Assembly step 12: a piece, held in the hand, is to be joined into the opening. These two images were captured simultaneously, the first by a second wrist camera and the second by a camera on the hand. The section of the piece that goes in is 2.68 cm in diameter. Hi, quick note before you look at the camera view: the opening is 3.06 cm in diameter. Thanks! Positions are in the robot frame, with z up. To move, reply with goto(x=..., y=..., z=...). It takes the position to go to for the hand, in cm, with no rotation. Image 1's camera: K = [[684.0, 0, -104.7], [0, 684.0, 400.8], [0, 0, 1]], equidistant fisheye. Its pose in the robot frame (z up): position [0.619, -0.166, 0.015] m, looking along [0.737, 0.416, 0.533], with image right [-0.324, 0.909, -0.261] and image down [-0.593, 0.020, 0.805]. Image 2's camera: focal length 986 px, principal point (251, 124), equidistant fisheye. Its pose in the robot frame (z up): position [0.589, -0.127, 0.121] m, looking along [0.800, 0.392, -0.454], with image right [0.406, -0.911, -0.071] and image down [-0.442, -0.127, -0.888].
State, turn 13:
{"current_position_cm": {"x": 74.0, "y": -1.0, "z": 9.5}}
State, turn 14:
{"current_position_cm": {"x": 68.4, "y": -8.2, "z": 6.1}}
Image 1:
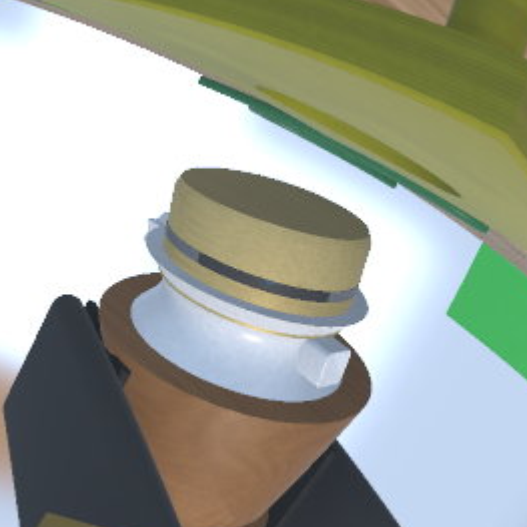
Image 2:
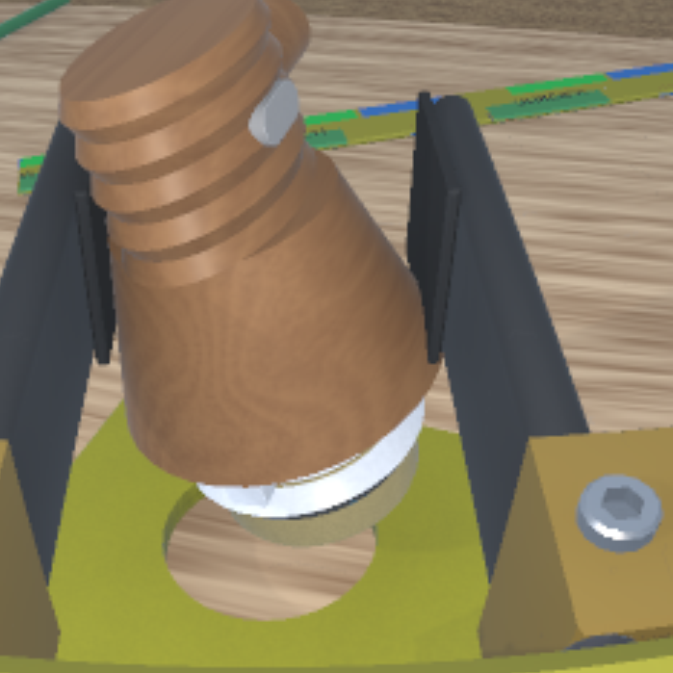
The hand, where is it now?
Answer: {"x": 68.4, "y": -8.2, "z": 6.1}

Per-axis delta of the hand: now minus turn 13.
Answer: {"x": -5.6, "y": -7.2, "z": -3.4}
